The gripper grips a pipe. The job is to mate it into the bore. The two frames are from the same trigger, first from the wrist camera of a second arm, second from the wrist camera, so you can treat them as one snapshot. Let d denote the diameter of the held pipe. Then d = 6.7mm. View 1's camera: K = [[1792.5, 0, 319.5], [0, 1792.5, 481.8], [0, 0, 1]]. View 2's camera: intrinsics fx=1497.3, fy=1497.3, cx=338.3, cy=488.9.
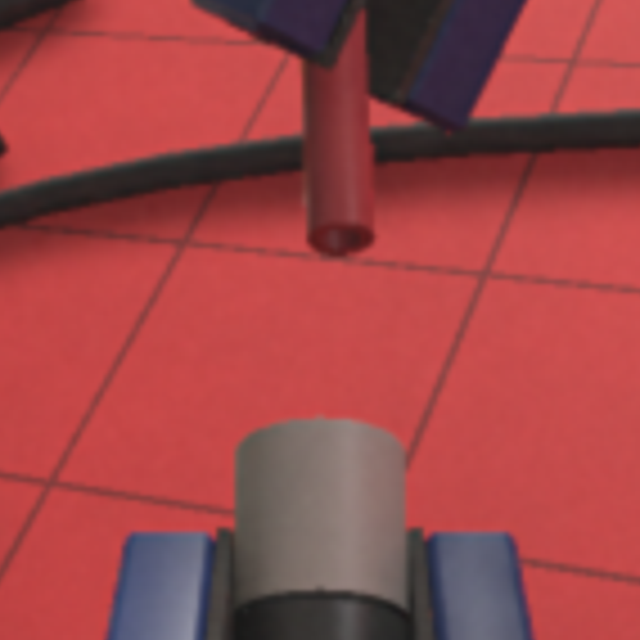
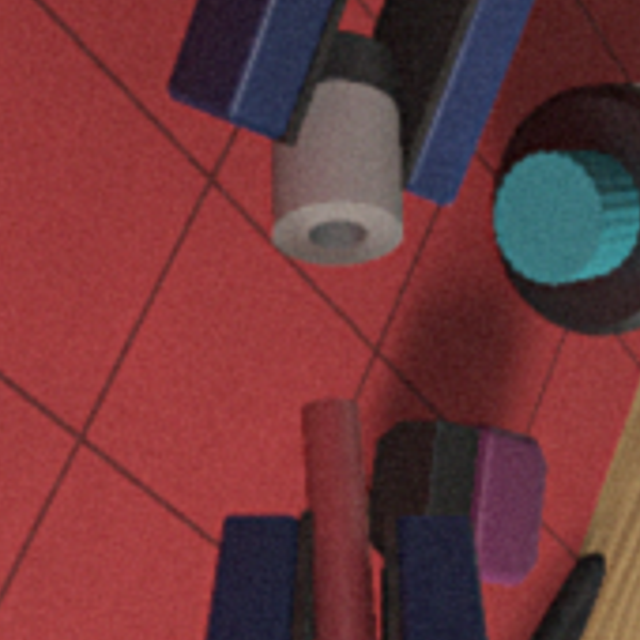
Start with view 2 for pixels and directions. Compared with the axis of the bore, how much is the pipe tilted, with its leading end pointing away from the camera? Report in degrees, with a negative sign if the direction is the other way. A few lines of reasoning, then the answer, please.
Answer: If it were straight, the pipe would be seen about 68° from end-on
It's seen about 68° from end-on
Its rear end leans 68 - 68 = 0°
Final answer: 0
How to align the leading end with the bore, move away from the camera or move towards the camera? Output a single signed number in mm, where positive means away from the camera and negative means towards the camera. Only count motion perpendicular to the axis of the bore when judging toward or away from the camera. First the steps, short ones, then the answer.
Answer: View 2: leading end at [329, 408], bore at [337, 234]
View 1: leading end at [340, 239], bore at [319, 454]
Let g be the gap along the axis, d the offset away from view 2's camera, and s the offset to the right in view 2
s ≈ -1.5 mm
In view 2 it looks 19.5 mm out along the axis: 0.88 g + 0.48 d = 19.5
In view 1 it looks 21.0 mm out along the axis: 0.91 g - 0.32 d + 0.26 s = 21.0
Solving: g = 23.0 mm, d = -1.5 mm
Final answer: 1.5
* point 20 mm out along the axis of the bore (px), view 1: [319, 266]
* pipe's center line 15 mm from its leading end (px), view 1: [335, 108]
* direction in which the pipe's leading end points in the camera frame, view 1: [0.03, 0.93, -0.37]
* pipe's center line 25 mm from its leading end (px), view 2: [345, 622]
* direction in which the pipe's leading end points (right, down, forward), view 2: [-0.07, -0.94, 0.32]
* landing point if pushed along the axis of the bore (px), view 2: [325, 229]
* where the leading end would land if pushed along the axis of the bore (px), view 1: [342, 453]
